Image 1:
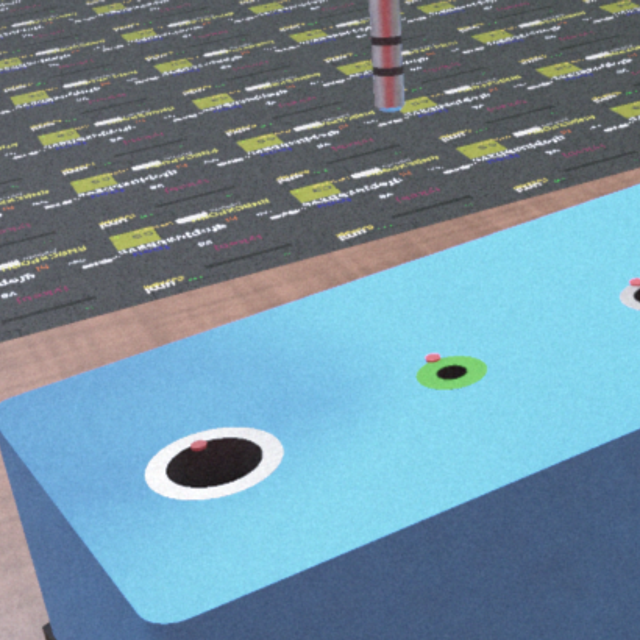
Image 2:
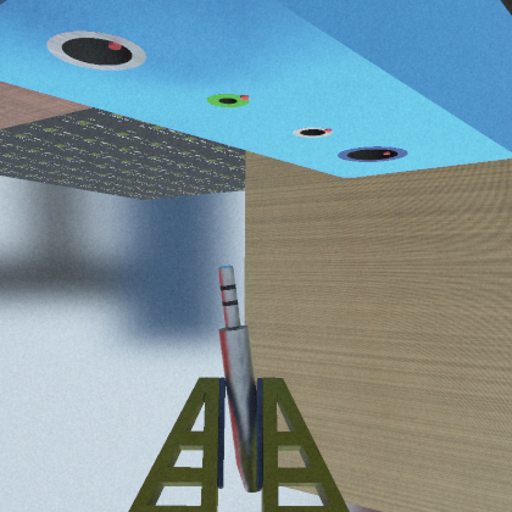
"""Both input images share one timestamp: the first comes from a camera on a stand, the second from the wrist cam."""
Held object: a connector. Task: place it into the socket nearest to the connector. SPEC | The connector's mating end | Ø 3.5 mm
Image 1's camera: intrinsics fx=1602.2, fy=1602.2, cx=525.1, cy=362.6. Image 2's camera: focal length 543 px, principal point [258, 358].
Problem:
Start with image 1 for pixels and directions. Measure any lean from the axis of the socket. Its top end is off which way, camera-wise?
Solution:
Away from the camera.

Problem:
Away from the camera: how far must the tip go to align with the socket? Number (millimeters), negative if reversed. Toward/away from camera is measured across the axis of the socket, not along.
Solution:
-0.4

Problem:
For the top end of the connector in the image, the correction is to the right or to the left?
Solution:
left

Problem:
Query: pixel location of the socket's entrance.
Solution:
[451, 372]

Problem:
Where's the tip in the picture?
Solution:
[390, 109]

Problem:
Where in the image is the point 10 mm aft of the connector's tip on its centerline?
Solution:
[385, 23]

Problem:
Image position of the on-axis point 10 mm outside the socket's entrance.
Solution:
[442, 302]

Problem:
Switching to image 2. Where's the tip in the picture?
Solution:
[225, 265]

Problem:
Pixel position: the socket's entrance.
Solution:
[227, 100]

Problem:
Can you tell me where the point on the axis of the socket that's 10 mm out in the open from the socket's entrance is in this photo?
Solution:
[227, 149]

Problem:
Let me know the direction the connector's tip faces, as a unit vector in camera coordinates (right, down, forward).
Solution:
[-0.12, -0.97, -0.20]

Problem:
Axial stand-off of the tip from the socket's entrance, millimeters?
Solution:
35.4 mm

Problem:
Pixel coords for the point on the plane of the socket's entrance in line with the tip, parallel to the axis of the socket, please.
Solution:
[225, 96]

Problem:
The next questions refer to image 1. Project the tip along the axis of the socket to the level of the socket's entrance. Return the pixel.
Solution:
[427, 374]

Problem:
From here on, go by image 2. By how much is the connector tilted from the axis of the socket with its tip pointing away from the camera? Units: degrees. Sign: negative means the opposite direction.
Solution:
-3

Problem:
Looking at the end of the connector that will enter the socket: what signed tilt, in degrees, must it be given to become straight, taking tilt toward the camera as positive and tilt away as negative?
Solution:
-3°
